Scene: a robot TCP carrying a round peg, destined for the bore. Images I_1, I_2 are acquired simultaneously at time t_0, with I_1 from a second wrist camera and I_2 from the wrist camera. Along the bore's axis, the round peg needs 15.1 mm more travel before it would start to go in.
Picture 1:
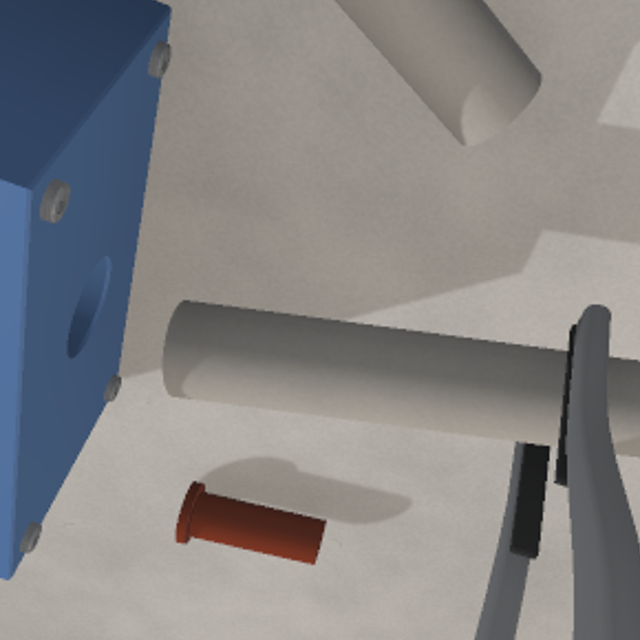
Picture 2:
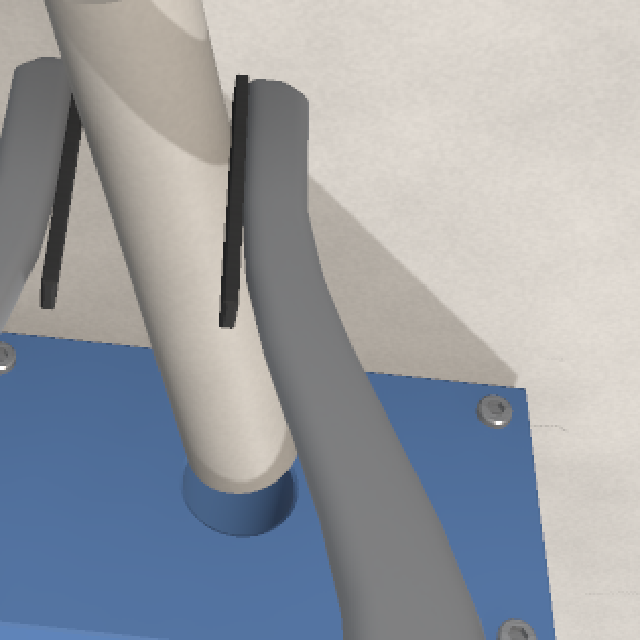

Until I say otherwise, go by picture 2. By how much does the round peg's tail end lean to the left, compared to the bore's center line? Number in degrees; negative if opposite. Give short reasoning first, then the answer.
Tip at [242, 443]
50 mm back along its center line: [173, 186]
If it were straight, that would be at [293, 192]
The difference has a component of 119.2 px to the left
At about 9.06 px/mm, that's 119.2 / 9.06 = 13.2 mm
Its tail end leans asin(13.2 / 50) = 15° that way, so its tip points to the right
Answer: 15

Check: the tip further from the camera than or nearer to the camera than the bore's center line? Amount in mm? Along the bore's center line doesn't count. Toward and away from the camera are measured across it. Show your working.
Picture 2: tip at [242, 443], bore at [238, 483]
Picture 1: tip at [180, 348], bore at [89, 307]
Let g be the gap along the axis, d the offset away from picture 2's camera, and s the offset to the right in picture 2
s ≈ -0.6 mm
In picture 2 it looks 5.1 mm out along the axis: 0.53 g + 0.85 d = 5.1
In picture 1 it looks 14.1 mm out along the axis: 0.98 g + 0.16 d + 0.13 s = 14.1
Solving: g = 15.0 mm, d = -3.4 mm
Answer: nearer, 3.4 mm
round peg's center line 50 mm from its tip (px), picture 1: [499, 390]
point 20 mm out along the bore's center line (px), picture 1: [217, 349]
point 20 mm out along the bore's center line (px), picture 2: [255, 402]
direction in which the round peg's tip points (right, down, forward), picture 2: [0.19, 0.72, 0.66]
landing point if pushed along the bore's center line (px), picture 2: [230, 502]
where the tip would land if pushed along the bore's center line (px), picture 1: [81, 316]
